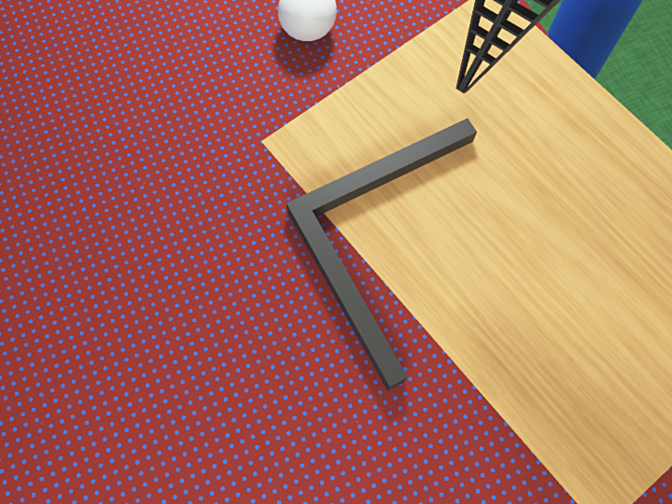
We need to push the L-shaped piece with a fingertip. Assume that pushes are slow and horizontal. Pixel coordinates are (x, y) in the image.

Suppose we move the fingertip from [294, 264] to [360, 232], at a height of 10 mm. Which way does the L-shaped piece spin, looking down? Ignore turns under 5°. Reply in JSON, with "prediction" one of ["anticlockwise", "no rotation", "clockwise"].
{"prediction": "no rotation"}
